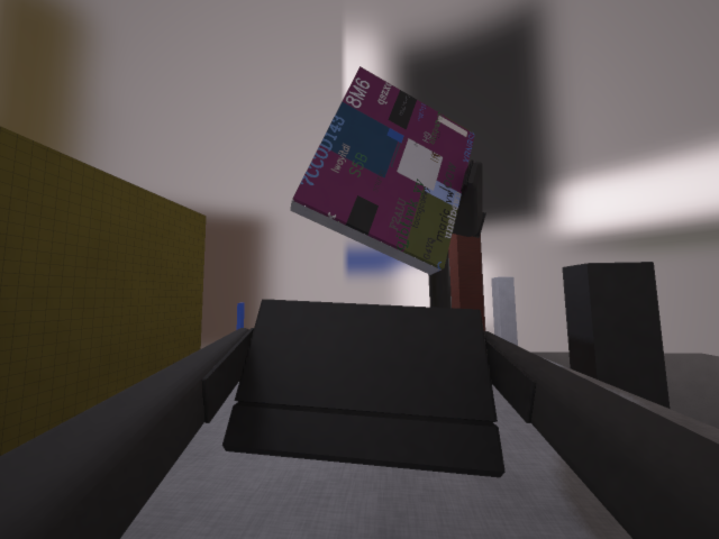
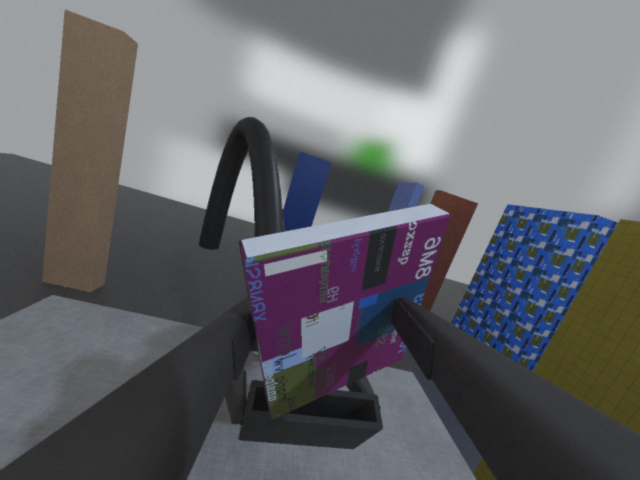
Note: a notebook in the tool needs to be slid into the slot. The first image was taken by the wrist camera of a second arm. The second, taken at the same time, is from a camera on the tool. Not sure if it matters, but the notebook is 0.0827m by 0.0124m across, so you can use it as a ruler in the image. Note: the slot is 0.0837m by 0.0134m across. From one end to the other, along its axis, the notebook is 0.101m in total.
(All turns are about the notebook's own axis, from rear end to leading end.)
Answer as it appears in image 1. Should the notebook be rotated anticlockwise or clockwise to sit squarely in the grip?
anticlockwise

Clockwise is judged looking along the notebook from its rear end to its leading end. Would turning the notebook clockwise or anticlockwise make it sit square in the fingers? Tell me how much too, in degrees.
clockwise, 23°

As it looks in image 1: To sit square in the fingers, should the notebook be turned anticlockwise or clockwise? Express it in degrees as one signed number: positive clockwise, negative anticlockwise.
-23

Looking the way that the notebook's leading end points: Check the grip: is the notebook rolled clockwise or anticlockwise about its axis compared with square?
anticlockwise
